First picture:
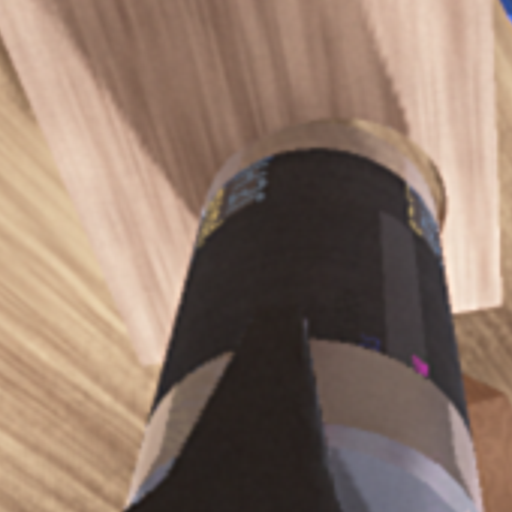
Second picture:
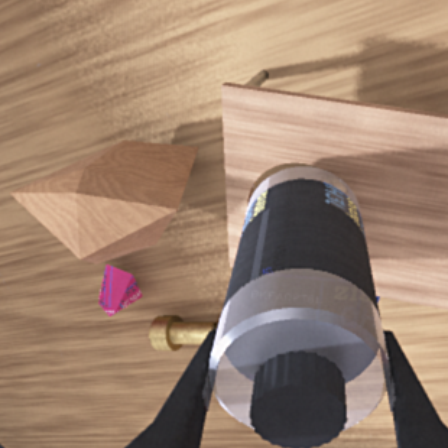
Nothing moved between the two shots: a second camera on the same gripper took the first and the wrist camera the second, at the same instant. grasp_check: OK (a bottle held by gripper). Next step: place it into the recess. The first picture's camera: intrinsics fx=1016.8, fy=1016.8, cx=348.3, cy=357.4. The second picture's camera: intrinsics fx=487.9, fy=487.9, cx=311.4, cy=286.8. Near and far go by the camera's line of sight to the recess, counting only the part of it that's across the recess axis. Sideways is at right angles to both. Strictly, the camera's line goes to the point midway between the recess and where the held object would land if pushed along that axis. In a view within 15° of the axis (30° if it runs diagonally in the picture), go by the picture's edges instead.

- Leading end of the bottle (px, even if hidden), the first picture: [320, 229]
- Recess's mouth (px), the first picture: [331, 218]
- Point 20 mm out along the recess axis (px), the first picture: [340, 278]
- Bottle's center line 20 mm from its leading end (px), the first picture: [318, 276]
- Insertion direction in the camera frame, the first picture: [-0.10, -0.73, 0.68]
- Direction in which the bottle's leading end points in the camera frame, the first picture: [0.00, -0.57, 0.82]
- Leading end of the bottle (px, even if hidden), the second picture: [304, 219]
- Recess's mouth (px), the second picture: [301, 216]
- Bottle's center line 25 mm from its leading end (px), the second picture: [303, 247]
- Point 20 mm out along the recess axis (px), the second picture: [290, 238]
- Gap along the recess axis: 6.6 mm
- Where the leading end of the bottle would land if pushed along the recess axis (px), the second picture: [307, 212]
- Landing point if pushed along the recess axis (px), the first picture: [317, 210]
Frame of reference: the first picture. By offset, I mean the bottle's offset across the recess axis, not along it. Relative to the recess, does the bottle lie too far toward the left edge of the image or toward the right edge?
It lies too far toward the left edge.
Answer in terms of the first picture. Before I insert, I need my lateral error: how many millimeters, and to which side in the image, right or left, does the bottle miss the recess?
2.8 mm, left
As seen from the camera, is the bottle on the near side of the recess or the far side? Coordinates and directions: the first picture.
near
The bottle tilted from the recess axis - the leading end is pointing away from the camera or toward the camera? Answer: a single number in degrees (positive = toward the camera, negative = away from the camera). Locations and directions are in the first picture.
-13
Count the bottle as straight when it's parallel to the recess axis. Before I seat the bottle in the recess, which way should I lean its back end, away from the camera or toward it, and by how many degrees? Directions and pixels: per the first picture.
Away from the camera, by 13 degrees.
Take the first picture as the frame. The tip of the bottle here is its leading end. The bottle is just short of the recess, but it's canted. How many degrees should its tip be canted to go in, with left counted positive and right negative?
+5°
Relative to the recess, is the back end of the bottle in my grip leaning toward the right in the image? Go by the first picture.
No
